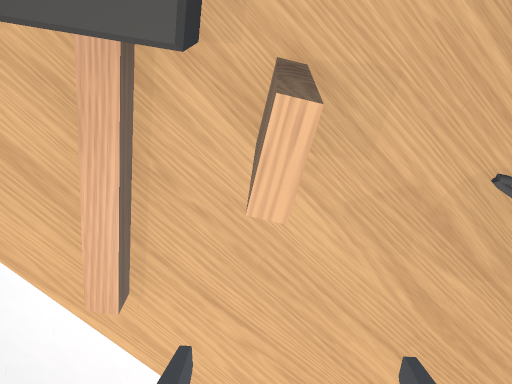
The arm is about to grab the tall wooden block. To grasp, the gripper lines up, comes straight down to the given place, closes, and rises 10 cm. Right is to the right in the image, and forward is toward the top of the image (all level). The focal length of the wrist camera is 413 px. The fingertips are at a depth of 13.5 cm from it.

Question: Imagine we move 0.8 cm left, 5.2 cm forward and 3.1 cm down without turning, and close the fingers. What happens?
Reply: The fingers miss it, and close on air.
